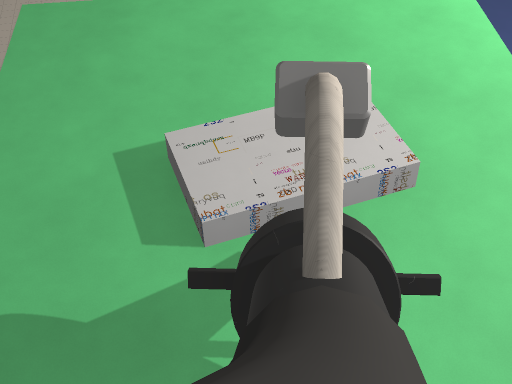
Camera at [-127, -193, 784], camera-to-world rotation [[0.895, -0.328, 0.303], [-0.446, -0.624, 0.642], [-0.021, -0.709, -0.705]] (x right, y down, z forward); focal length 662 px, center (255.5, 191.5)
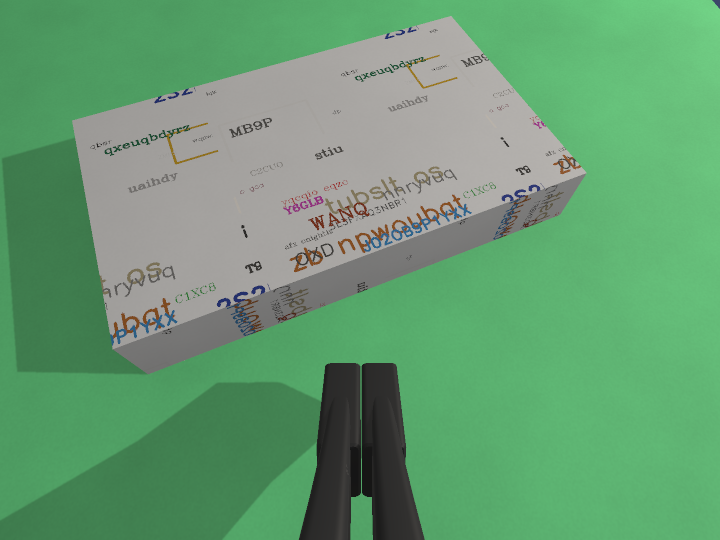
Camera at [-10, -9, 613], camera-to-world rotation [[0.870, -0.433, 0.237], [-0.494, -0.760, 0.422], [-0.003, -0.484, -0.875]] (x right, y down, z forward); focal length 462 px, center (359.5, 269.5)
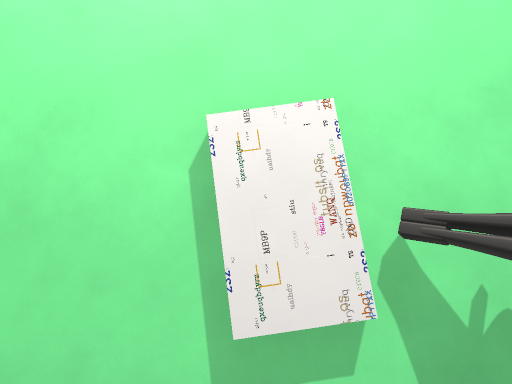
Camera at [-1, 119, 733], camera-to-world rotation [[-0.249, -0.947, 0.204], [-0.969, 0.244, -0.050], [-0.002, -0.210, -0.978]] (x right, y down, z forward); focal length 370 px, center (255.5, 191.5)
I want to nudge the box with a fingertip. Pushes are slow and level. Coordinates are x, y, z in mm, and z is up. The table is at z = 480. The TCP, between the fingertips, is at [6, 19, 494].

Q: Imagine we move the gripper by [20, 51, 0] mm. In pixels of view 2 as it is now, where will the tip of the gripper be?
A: [336, 215]

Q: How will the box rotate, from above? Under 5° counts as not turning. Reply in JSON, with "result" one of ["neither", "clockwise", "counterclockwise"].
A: {"result": "neither"}

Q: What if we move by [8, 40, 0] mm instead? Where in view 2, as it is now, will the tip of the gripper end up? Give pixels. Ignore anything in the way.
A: [317, 258]

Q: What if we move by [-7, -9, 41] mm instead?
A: [348, 389]
